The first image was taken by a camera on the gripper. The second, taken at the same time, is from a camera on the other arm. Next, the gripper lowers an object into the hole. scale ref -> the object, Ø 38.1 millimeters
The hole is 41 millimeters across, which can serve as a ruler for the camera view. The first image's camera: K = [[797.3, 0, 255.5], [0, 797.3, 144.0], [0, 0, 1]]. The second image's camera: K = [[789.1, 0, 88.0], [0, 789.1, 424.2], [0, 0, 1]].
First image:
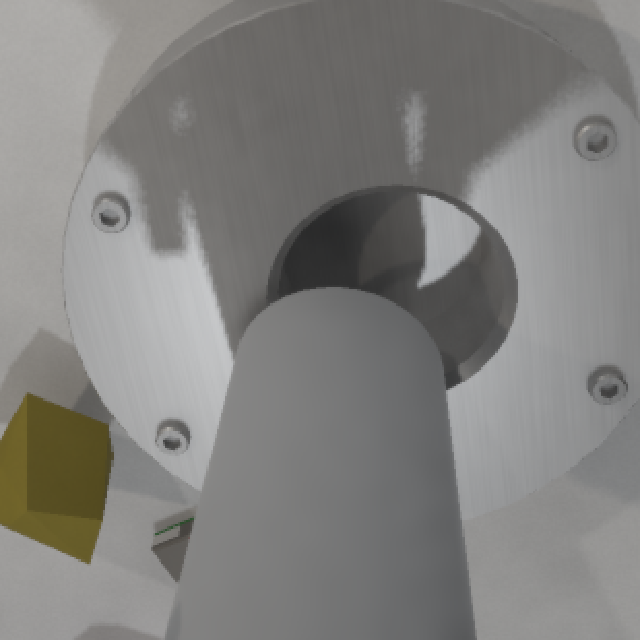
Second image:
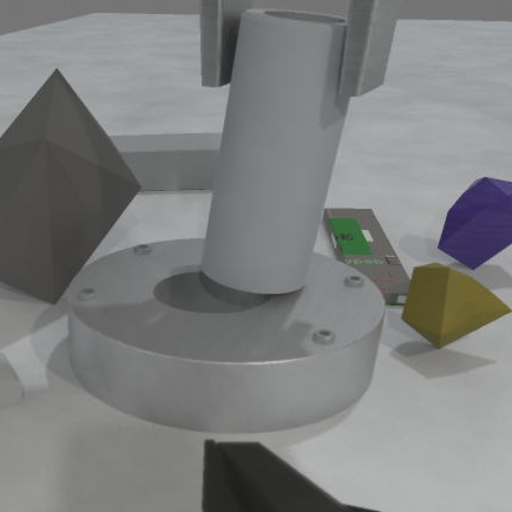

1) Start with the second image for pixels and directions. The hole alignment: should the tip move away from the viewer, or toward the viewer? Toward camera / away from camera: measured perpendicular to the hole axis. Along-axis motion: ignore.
Toward
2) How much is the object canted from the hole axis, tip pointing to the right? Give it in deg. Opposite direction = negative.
-5
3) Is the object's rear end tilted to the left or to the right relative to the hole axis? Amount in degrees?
Right, 5°
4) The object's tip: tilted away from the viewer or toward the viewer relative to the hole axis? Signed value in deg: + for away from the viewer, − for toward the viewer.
0
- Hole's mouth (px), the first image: (391, 299)
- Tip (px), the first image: (337, 375)
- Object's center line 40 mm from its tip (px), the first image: (325, 564)
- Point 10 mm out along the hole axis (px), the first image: (397, 330)
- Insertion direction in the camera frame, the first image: [0.05, -0.35, 0.94]
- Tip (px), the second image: (253, 272)
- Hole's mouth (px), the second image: (210, 287)
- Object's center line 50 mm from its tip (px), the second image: (281, 129)
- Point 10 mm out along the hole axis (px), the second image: (212, 260)
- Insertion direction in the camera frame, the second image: [0.02, 0.84, 0.54]
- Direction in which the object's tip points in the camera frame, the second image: [-0.07, 0.83, 0.55]
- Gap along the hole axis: 0.32 cm
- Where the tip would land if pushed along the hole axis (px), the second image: (252, 280)
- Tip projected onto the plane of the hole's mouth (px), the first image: (337, 365)
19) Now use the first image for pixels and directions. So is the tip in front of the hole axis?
No
